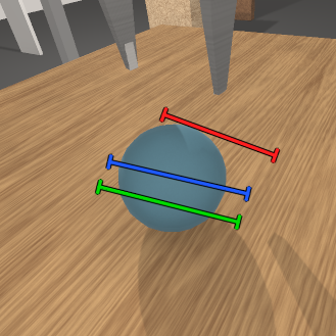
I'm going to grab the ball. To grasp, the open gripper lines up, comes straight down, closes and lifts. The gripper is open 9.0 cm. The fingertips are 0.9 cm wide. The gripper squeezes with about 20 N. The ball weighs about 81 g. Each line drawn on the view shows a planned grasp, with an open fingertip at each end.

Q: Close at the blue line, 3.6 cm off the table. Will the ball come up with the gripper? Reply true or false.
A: true
